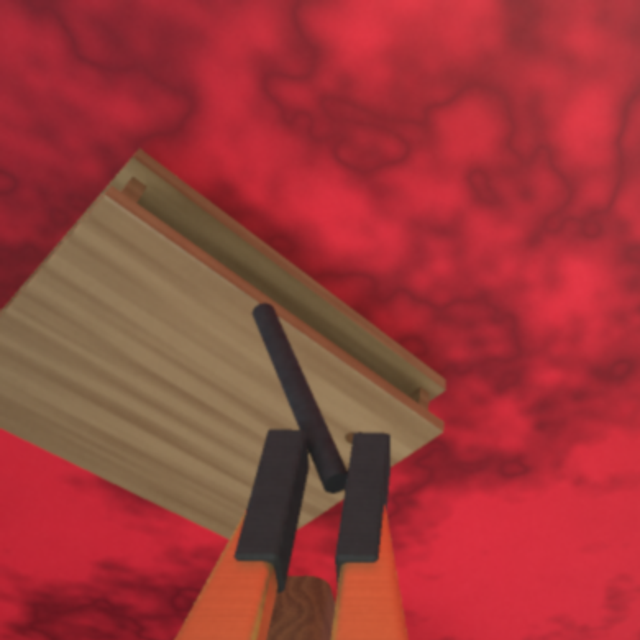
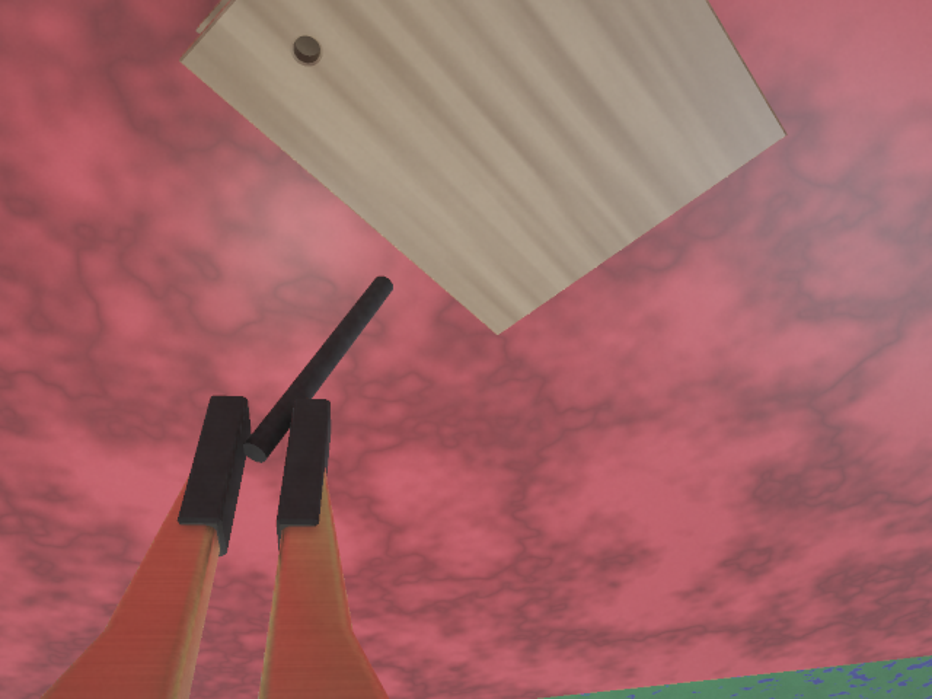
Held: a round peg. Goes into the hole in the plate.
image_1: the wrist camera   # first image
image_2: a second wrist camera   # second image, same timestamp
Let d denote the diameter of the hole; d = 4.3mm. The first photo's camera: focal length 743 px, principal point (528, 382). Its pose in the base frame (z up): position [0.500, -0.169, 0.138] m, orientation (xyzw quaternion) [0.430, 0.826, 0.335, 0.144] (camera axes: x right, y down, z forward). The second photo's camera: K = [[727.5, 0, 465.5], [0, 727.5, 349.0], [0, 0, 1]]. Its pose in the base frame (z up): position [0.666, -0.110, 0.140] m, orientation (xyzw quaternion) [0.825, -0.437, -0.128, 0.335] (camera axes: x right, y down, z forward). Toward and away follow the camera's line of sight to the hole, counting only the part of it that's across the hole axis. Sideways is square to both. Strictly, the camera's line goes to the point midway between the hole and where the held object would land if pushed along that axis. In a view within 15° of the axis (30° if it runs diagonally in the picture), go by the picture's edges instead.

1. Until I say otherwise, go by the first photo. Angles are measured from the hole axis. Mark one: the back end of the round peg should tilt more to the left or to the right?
left
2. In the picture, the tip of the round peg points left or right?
left
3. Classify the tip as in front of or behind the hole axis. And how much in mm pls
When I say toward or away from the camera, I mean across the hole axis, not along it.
in front, 36.6 mm
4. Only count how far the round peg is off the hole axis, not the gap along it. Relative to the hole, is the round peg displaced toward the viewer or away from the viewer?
Toward the viewer
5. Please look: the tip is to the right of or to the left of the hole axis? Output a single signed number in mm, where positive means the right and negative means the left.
-23.4
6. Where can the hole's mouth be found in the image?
(354, 439)
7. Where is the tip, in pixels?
(263, 312)
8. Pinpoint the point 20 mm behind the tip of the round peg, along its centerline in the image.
(291, 377)
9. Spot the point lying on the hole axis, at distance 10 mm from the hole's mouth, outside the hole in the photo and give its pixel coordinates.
(348, 472)
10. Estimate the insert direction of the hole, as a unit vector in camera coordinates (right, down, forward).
[-0.05, -0.68, 0.73]
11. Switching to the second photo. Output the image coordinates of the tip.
(383, 284)
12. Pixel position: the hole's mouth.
(306, 50)
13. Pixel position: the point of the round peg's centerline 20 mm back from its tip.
(335, 347)
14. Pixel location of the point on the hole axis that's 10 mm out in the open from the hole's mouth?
(301, 74)
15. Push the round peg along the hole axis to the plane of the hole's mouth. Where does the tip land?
(383, 264)
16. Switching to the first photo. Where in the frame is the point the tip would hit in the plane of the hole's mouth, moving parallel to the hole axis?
(271, 290)
